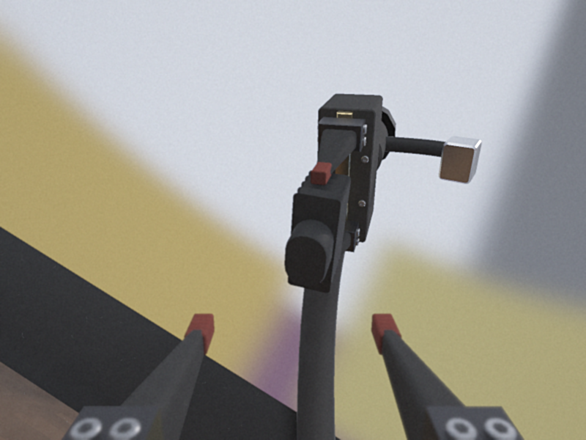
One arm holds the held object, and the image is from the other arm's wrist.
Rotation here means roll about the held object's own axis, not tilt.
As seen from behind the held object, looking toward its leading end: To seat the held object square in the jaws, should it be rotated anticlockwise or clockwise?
Clockwise

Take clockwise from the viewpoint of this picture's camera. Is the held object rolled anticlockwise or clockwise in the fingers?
Clockwise
